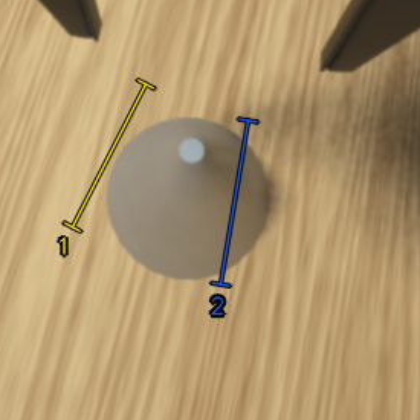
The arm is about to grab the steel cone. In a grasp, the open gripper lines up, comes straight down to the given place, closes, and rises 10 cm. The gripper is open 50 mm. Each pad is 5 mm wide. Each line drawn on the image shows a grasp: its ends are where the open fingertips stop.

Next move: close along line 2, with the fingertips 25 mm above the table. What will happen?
It slips out as the fingers close.
